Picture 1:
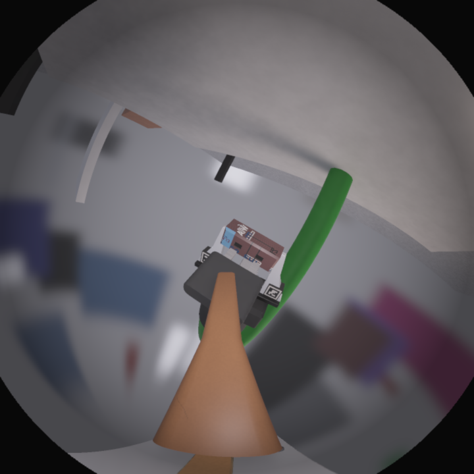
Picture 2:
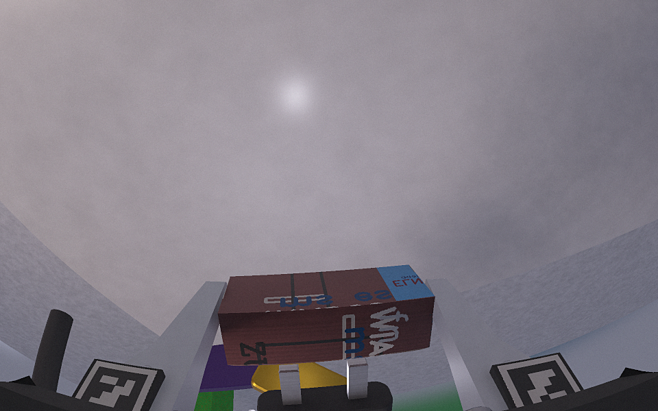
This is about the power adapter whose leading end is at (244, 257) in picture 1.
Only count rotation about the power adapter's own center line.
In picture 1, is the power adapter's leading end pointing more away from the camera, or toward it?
away
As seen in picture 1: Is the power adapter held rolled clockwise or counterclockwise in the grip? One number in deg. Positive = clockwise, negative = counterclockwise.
18
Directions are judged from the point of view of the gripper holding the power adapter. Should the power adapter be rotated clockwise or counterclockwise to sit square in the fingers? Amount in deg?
counterclockwise, 18°
